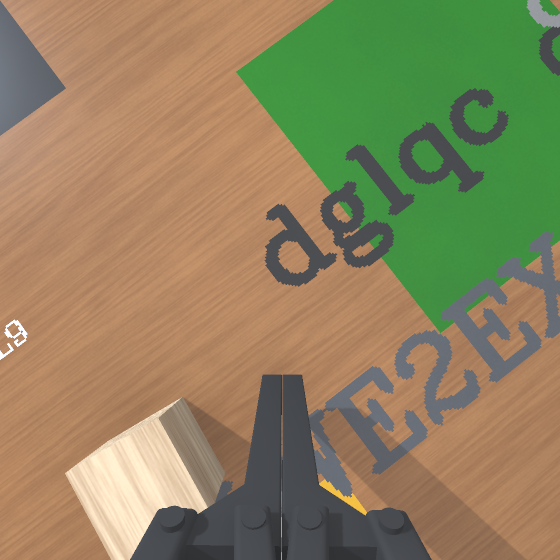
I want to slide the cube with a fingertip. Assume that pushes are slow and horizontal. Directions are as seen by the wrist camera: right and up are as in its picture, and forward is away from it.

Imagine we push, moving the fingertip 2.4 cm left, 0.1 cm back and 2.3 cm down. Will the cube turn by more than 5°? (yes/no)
yes

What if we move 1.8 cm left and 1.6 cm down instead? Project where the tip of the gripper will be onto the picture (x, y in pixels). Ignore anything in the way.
(221, 439)

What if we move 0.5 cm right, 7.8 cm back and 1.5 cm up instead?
(325, 423)

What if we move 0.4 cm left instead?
(268, 388)

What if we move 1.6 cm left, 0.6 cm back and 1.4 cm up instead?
(228, 345)
